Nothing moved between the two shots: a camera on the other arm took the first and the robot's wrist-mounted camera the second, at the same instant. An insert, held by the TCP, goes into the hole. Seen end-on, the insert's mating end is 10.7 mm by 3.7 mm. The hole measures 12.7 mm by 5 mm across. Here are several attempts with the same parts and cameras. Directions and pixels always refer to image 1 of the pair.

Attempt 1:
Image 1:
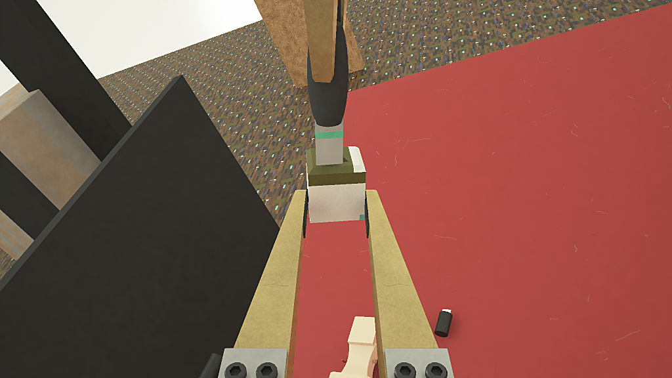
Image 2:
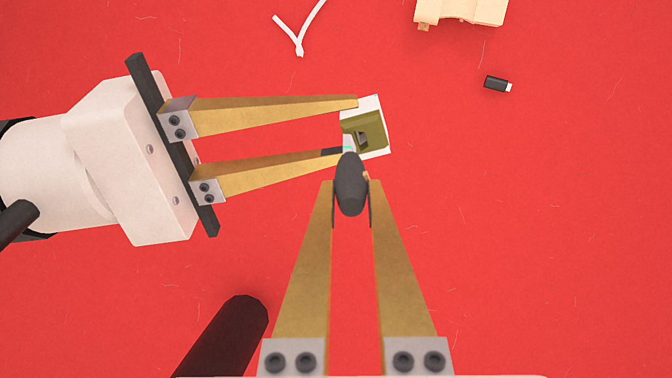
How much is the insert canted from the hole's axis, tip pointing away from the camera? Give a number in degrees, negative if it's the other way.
0
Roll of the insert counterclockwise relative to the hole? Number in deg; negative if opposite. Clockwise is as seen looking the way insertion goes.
2
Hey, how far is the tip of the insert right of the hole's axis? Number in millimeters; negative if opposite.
-1.9
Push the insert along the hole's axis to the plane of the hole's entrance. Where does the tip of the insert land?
[328, 165]

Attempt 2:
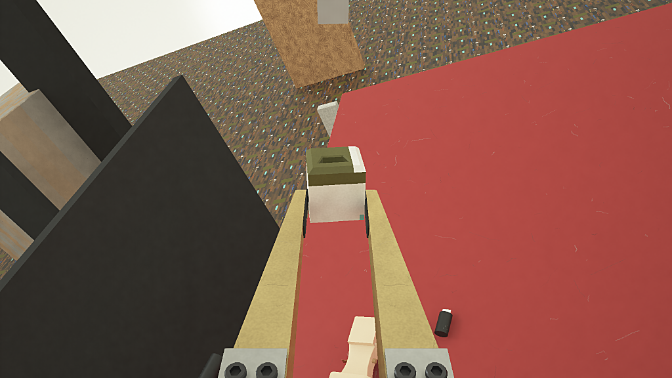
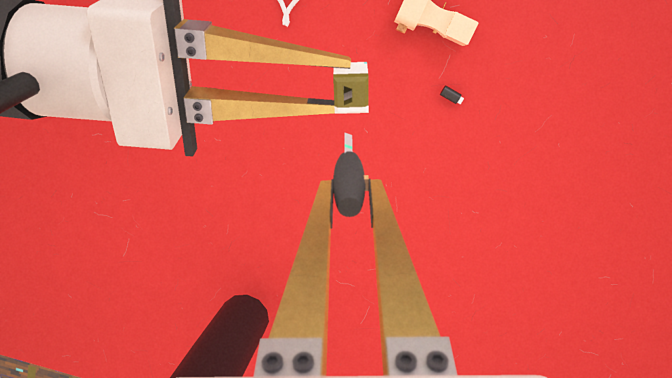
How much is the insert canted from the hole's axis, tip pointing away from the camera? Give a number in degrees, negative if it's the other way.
0
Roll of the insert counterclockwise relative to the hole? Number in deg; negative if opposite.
0
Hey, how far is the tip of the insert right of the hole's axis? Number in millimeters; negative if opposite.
0.0
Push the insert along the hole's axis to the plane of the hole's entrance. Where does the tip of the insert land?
[333, 158]

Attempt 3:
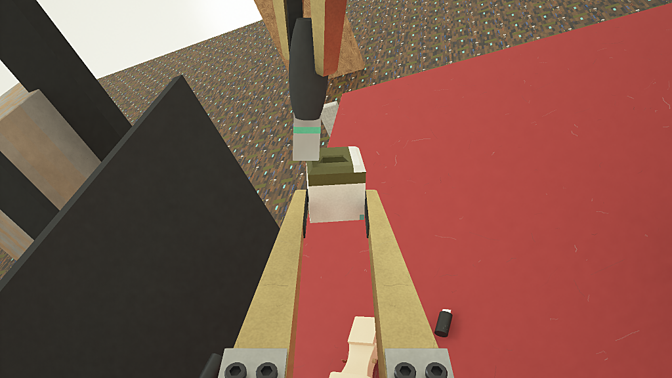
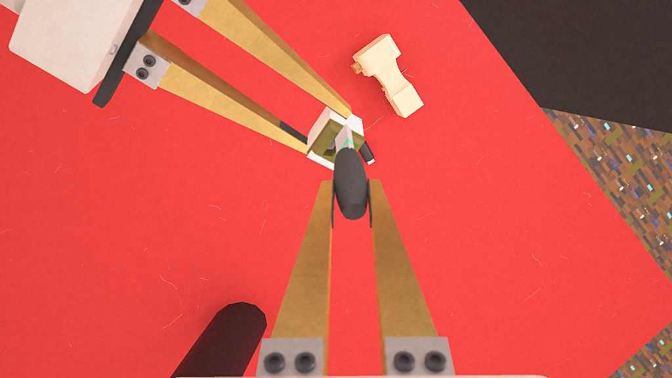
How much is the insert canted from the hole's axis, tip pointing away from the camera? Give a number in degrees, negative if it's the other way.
-6
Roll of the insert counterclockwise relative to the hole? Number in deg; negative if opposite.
3
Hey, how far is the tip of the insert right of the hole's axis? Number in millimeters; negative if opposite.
-11.6
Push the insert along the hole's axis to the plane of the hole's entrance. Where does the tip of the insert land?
[305, 161]

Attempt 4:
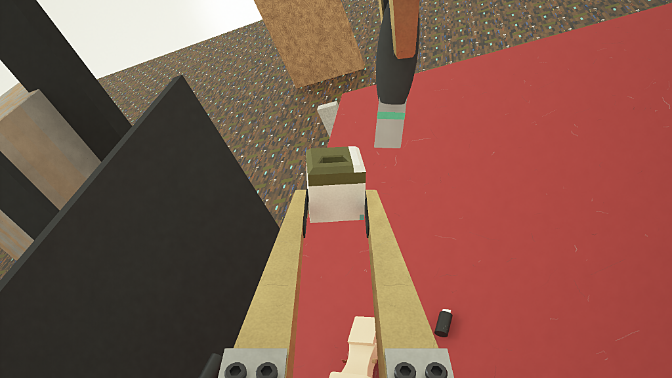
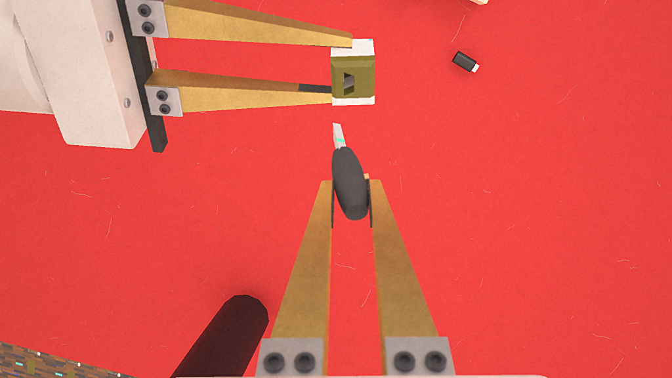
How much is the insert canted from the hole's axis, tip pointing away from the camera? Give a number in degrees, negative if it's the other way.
-10
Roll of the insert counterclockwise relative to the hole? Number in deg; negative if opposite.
0
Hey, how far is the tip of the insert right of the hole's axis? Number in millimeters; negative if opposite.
21.3
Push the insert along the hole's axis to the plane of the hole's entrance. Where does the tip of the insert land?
[385, 163]

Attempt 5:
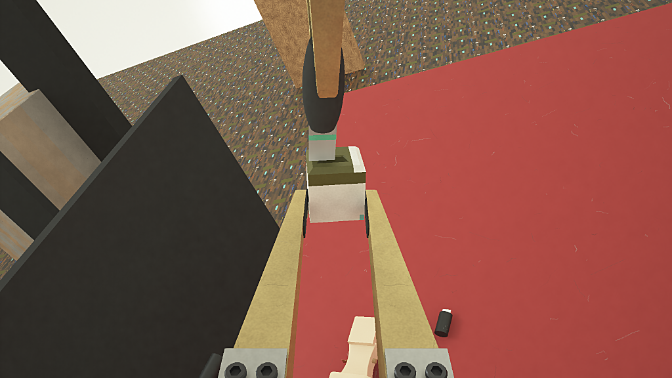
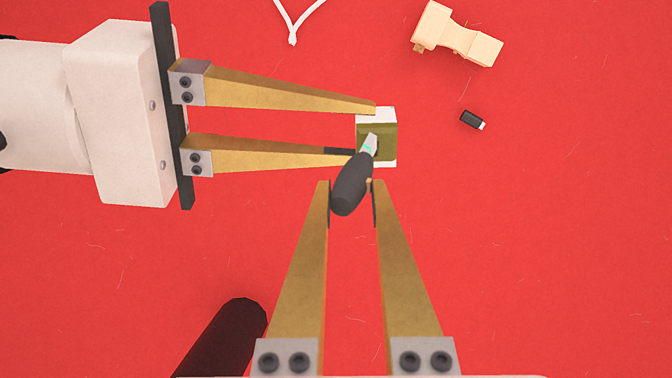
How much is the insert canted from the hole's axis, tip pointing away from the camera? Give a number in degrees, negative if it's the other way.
17
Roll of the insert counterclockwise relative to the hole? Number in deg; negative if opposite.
0
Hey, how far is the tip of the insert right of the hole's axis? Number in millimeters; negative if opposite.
-5.0
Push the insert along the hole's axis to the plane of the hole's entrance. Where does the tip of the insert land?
[321, 159]
